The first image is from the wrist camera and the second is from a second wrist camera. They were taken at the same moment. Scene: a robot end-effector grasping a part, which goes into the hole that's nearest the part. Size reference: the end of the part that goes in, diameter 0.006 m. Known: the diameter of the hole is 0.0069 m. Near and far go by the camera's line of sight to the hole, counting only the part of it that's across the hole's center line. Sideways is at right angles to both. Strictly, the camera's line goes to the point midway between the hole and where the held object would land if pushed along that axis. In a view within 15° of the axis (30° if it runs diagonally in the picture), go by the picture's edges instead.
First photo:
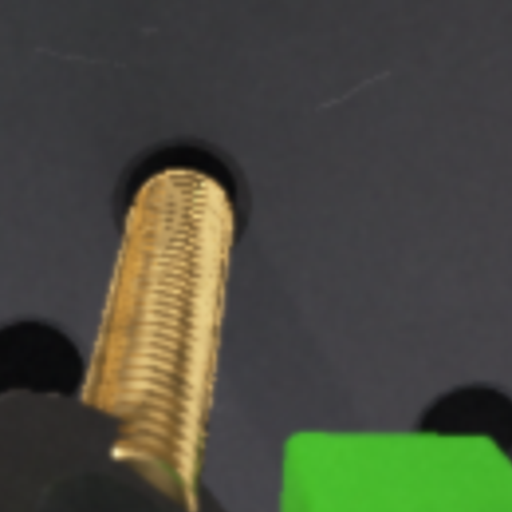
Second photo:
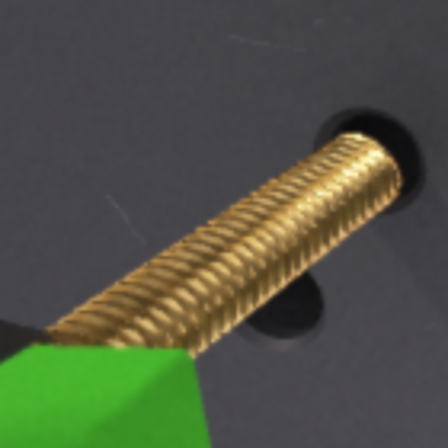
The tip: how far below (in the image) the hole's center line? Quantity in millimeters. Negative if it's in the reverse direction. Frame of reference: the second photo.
0.3
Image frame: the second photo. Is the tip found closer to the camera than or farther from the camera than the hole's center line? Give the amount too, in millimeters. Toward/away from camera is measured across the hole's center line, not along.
farther, 0.1 mm
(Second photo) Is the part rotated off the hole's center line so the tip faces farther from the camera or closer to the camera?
closer
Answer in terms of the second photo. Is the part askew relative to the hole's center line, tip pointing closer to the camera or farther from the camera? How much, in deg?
closer, 12.3°
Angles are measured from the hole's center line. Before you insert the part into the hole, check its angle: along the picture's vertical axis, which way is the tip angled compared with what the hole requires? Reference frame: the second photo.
Up
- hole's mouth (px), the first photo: (181, 205)
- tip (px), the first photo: (182, 213)
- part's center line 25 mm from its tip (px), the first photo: (133, 473)
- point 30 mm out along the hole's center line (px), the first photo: (236, 431)
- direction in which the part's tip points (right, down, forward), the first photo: [0.17, -0.44, 0.88]
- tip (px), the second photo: (365, 169)
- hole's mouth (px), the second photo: (369, 162)
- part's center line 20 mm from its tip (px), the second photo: (148, 325)
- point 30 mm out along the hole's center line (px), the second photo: (57, 344)
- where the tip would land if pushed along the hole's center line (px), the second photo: (370, 165)
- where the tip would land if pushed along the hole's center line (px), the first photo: (181, 209)
